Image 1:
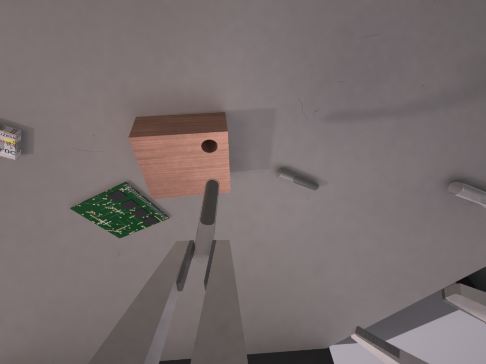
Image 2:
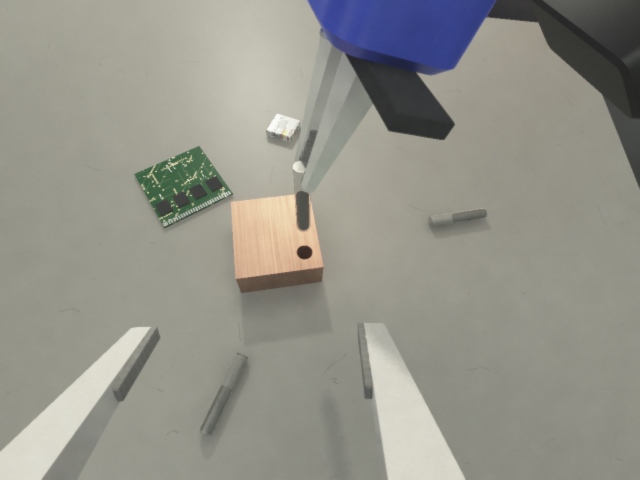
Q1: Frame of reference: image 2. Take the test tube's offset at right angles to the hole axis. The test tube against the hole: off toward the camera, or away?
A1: toward the camera

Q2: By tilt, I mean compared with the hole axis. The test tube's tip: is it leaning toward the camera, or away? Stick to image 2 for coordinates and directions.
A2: toward

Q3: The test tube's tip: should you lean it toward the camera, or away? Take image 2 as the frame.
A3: away

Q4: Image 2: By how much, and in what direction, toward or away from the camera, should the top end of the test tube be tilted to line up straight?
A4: 7° toward the camera
